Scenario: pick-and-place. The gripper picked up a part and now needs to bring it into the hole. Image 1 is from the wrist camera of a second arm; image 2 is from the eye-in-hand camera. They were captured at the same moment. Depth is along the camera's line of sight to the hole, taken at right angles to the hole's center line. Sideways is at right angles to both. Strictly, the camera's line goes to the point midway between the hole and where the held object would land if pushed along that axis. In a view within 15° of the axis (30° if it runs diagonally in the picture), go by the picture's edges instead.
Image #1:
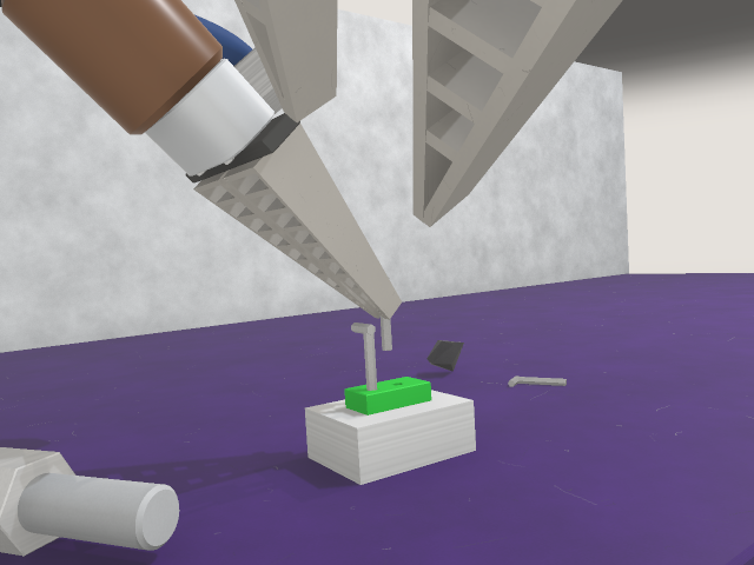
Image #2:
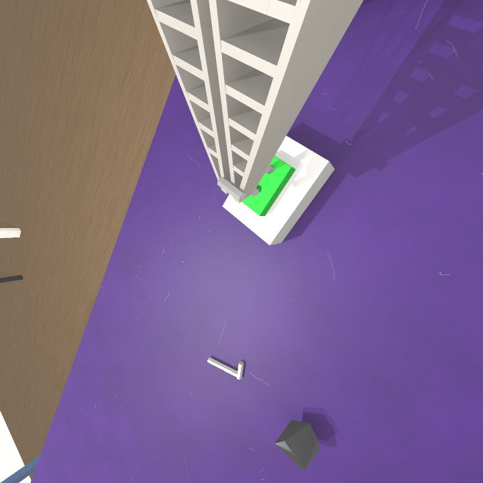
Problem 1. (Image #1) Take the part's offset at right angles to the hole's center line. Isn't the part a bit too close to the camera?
No

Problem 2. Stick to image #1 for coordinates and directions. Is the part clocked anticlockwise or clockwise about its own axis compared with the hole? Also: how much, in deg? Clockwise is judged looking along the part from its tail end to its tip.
Can't tell exactly from this view: somewhere between 9° clockwise and 24° anticlockwise. A closer look or another angle would help.
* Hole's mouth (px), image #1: [397, 384]
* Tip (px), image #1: [387, 350]
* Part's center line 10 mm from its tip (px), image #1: [386, 330]
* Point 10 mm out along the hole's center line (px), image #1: [396, 363]
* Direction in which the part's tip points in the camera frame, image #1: [0.06, 1.00, 0.06]
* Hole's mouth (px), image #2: [257, 188]
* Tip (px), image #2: [255, 192]
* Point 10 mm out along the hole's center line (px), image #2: [251, 186]
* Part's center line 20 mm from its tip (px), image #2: [239, 187]
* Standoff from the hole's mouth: 15.8 mm
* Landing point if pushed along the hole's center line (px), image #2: [266, 195]
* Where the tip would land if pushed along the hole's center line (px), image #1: [389, 381]
